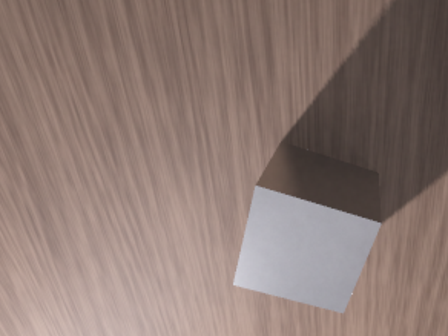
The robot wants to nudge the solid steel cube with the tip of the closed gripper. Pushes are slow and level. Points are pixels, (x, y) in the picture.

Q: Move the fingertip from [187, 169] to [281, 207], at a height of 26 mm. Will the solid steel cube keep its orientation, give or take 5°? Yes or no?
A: Yes
